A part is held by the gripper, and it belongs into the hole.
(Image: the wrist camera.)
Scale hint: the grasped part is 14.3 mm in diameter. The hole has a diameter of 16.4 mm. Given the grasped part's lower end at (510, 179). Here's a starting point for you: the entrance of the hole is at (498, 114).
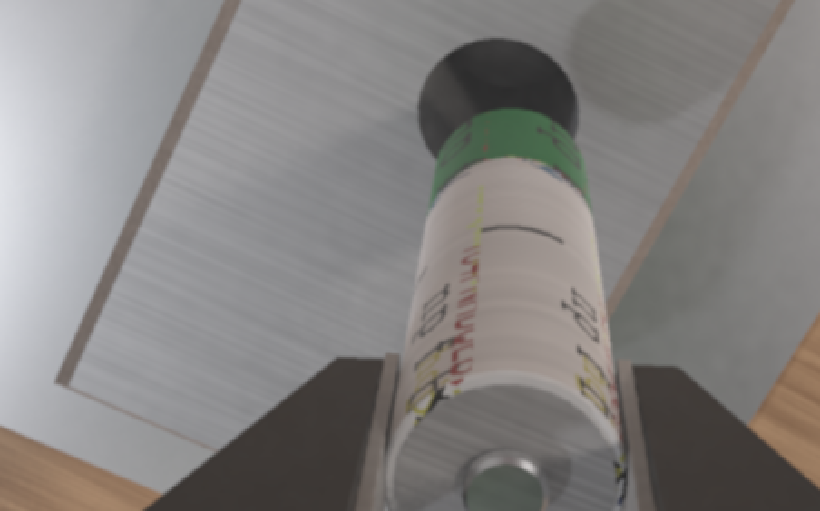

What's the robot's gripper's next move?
Swing the part's tail end 3.8 degrees further from the camera, pivoting on its leading end. Shift the part 2.0 mm to the left and 1.7 mm nearer to the camera. Then guide it straight in.
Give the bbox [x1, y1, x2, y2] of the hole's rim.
[417, 38, 578, 188]
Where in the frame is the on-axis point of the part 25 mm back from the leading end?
(508, 296)
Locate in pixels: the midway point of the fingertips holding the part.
(507, 389)
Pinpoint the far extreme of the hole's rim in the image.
(489, 188)
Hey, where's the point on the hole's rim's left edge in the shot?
(418, 104)
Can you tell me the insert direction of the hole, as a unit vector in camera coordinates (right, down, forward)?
[0.02, -0.30, 0.95]
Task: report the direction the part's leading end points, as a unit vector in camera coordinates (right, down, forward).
[-0.02, -0.24, 0.97]
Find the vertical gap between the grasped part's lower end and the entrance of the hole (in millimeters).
11.6
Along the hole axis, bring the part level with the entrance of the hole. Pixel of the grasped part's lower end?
(515, 133)
